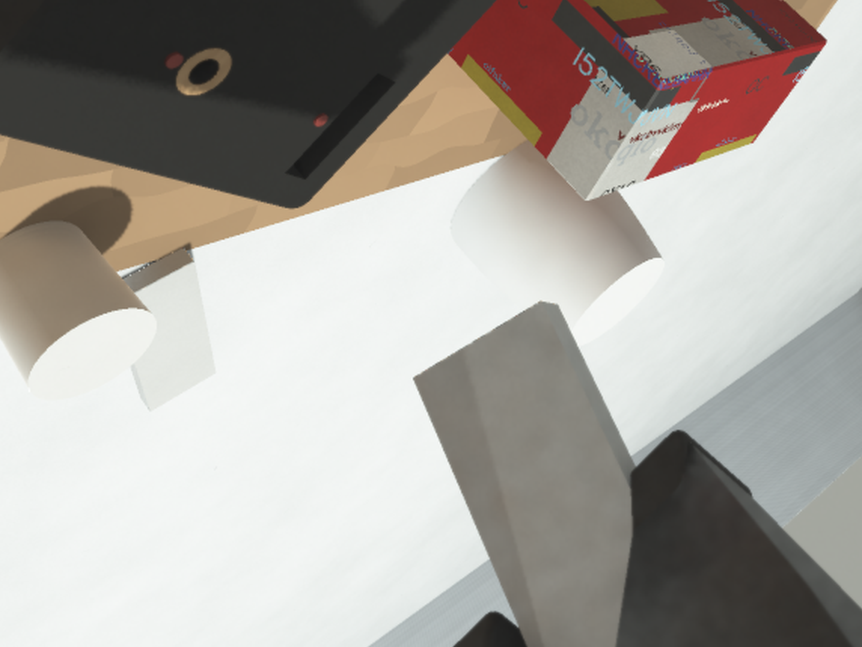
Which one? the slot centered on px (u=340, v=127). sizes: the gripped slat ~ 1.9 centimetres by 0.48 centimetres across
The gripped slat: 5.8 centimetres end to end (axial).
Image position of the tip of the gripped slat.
x=484, y=340
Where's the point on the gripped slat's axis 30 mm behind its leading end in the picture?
x=591, y=576
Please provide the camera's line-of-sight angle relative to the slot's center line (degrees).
60°
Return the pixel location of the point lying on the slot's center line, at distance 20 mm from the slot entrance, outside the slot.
x=426, y=226
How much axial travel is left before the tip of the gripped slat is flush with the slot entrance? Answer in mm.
41.0 mm
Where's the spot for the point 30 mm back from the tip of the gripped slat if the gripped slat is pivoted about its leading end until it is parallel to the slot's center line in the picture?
x=650, y=534
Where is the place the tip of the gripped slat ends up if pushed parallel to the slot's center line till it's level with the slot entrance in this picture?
x=290, y=112
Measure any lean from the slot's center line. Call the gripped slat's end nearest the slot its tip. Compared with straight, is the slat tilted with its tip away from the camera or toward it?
It's tilted with its tip toward the camera.
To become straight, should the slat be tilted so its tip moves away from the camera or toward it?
It should be tilted so its tip moves away from the camera.
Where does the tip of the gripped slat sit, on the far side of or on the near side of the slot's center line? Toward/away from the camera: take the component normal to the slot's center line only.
near side
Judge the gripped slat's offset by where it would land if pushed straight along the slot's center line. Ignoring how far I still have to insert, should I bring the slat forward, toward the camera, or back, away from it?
I should bring it back.
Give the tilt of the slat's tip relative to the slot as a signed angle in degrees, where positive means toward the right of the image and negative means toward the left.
+15°
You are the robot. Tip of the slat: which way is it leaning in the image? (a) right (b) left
a
